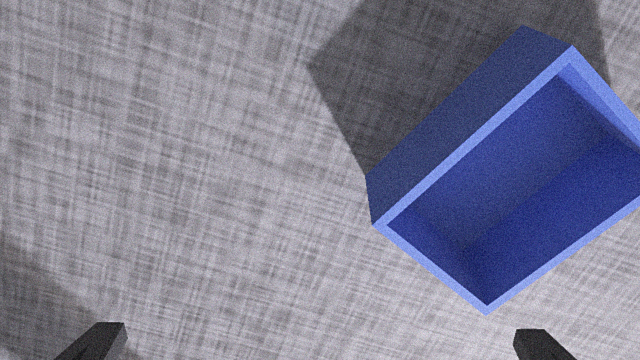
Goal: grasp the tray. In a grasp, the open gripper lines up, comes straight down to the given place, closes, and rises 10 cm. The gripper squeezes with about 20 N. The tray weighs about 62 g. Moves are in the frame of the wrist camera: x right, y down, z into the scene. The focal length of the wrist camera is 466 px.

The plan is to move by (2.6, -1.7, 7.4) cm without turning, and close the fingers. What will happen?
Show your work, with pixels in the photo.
Open fingertips: (279, 218) and (500, 221)
Their height above the table: 5.1 cm
Way in: clear.
Between the pads: nothing. They close 0.7 cm short of it.
Answer: The fingers miss it, and close on air.

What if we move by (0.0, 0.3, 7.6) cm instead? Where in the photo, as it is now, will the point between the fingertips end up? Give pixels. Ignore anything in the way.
(319, 274)

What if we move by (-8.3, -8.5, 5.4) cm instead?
(64, 18)

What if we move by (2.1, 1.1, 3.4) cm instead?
(392, 334)
